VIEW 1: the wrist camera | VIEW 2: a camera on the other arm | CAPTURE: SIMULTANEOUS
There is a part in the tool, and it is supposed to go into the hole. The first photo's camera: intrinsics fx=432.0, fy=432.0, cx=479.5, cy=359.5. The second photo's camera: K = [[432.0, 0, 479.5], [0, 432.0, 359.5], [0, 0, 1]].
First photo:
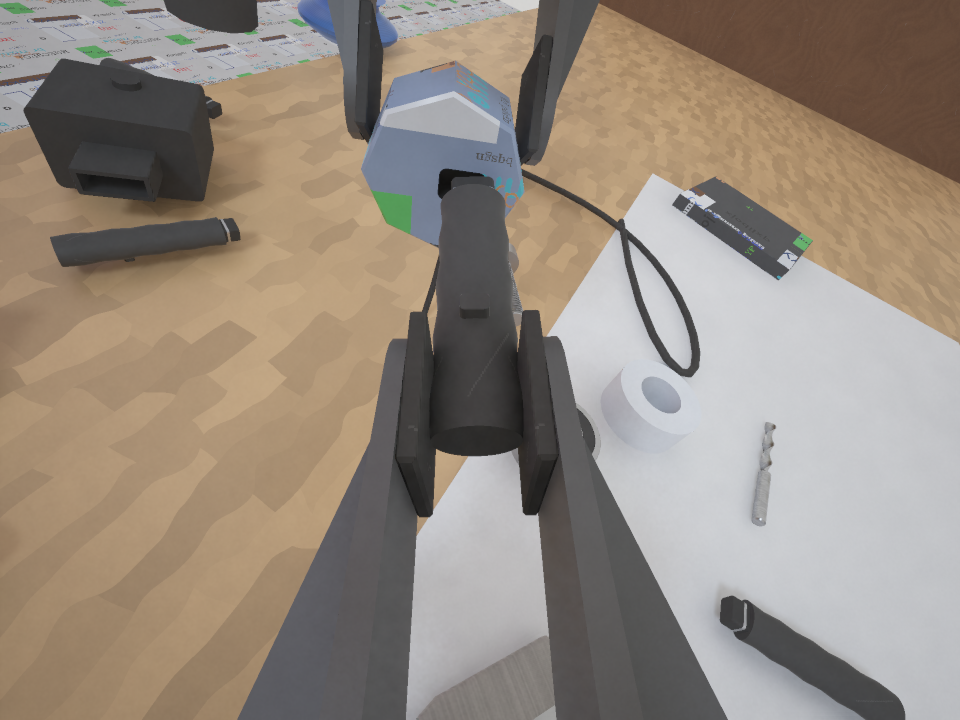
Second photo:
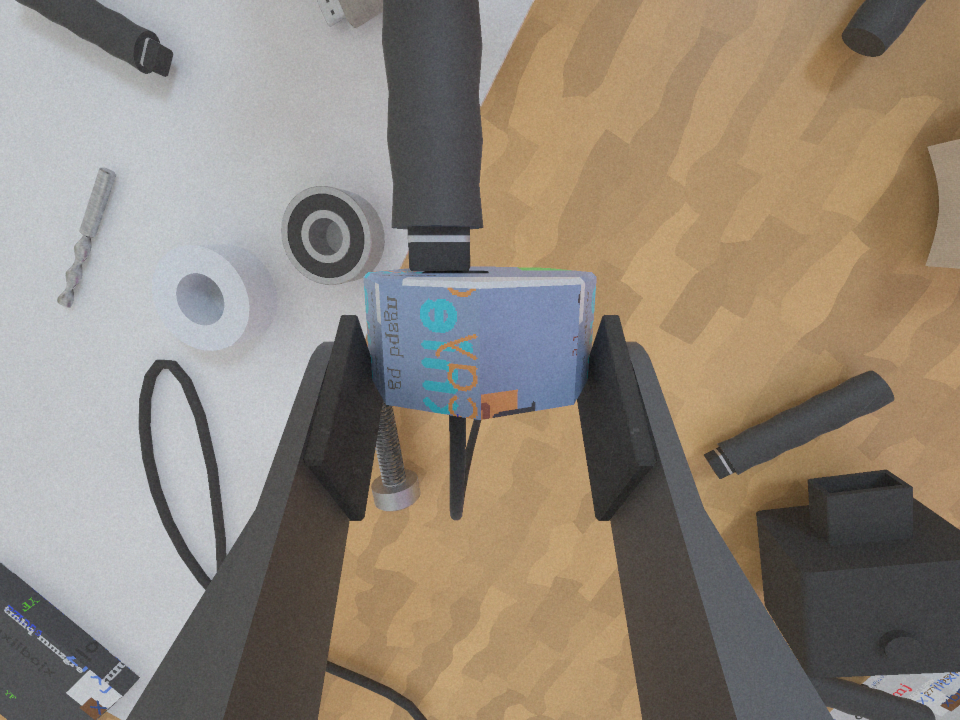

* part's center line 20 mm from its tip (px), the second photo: [435, 125]

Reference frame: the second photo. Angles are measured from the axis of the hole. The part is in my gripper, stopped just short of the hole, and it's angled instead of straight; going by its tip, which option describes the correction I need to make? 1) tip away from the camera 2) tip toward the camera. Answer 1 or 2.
1

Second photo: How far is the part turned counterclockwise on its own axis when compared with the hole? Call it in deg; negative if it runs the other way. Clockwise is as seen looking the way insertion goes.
9

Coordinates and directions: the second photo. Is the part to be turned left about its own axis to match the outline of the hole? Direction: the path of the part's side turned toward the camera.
yes
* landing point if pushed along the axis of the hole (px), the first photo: [472, 188]
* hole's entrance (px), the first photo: [461, 186]
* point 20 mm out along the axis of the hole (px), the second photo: [453, 125]
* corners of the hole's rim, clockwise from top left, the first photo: [439, 167], [487, 174], [481, 204], [436, 198]
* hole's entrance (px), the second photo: [455, 272]

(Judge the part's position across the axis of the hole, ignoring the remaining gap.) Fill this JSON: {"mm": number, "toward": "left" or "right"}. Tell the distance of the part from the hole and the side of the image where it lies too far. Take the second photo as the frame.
{"mm": 2, "toward": "left"}

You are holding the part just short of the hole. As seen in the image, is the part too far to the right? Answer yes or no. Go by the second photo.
No
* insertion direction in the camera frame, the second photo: [0.00, 0.97, 0.26]
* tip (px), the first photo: [472, 189]

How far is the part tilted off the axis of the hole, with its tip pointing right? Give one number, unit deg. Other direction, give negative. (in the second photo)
0
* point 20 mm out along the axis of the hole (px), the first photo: [460, 244]
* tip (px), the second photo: [439, 270]
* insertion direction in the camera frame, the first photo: [-0.02, -0.78, 0.62]

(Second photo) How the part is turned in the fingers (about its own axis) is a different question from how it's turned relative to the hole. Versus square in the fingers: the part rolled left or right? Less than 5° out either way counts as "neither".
neither
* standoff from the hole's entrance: 0 mm

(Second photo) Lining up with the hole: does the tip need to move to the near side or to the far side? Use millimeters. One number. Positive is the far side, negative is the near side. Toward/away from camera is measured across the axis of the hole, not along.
0
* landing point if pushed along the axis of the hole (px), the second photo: [439, 272]

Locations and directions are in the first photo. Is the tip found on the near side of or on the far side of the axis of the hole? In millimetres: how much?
0 mm
